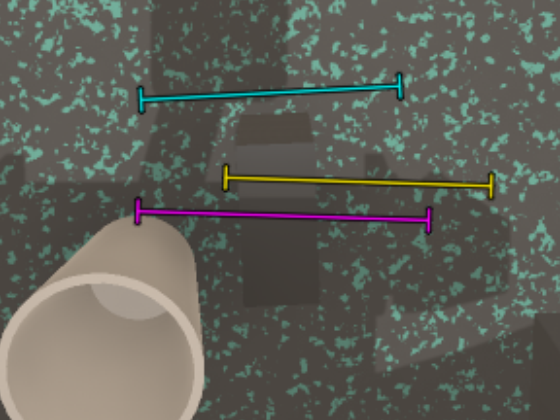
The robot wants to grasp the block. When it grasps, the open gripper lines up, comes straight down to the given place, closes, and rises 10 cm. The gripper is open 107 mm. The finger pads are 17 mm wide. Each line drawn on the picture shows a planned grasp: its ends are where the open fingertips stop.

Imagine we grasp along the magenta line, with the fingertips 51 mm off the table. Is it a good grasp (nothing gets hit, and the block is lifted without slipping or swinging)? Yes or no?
No
